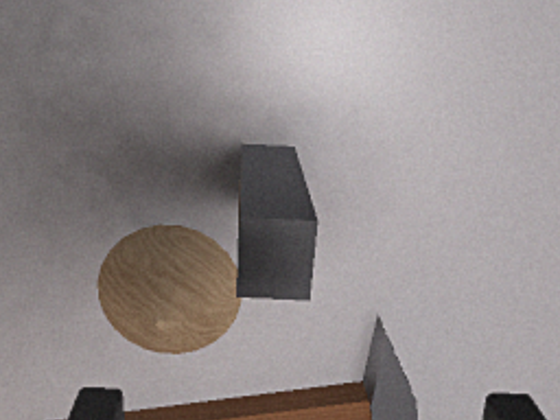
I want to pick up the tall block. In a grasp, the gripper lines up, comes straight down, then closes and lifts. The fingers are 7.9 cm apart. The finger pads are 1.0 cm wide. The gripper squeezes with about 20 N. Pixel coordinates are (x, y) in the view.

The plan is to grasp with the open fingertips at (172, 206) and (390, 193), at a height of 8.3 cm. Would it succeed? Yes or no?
Yes
